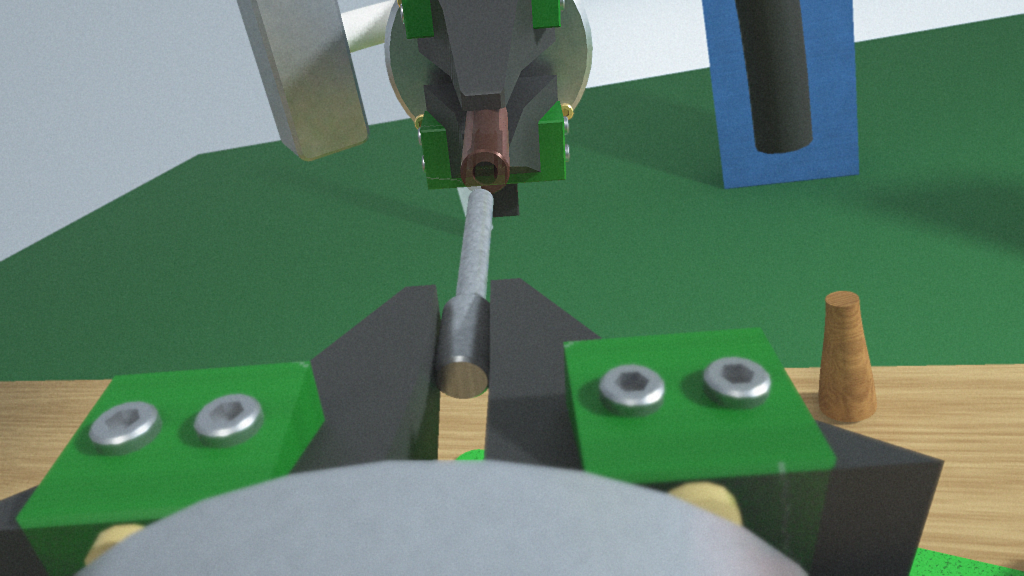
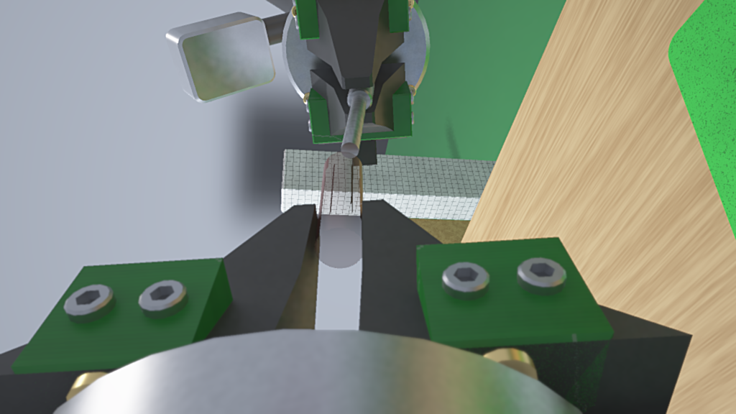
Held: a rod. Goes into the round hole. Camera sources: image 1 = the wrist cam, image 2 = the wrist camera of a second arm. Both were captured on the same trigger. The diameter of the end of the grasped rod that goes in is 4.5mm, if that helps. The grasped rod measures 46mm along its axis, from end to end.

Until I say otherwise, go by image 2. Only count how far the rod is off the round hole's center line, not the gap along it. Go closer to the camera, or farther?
Farther.
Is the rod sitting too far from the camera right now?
No
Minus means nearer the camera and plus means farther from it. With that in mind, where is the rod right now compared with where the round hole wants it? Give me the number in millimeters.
-0.9 mm
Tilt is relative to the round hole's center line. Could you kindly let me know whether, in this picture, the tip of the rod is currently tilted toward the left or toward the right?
The tip is tilted toward the left.
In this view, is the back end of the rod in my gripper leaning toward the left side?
No
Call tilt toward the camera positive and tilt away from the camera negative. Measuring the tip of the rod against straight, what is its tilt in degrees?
-3°
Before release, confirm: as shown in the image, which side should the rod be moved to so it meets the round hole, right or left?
Left
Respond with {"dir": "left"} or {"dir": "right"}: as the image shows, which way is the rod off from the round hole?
{"dir": "right"}
